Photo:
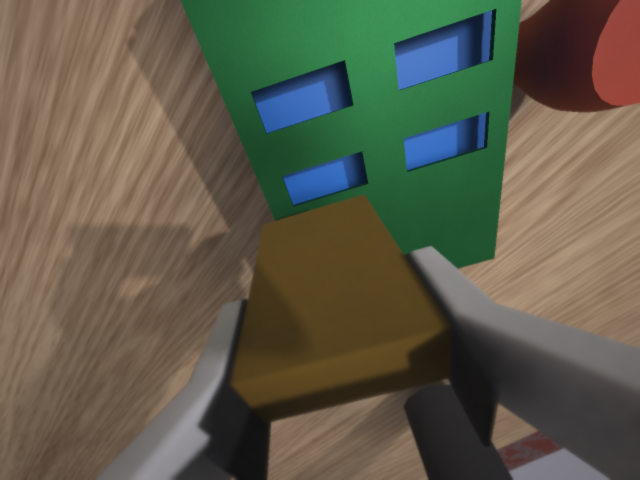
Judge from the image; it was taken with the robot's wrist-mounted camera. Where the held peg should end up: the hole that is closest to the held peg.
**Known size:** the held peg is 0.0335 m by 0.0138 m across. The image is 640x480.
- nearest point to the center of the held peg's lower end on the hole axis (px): [336, 209]
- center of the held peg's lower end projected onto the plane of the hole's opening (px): [313, 195]
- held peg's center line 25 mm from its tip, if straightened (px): [327, 275]
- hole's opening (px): [326, 180]

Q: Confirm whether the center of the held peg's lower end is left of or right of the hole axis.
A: left
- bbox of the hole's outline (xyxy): [282, 151, 368, 206]

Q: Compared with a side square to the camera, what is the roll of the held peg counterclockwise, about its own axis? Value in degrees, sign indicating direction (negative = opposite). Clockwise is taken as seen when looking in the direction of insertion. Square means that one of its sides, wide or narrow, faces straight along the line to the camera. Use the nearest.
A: 7

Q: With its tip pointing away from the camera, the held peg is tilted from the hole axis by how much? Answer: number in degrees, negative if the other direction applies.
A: 0
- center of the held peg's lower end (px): [319, 227]

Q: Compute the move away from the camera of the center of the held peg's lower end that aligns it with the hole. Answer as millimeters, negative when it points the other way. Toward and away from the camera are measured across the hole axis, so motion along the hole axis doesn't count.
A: -4.9

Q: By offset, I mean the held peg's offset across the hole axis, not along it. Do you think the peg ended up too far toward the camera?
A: No
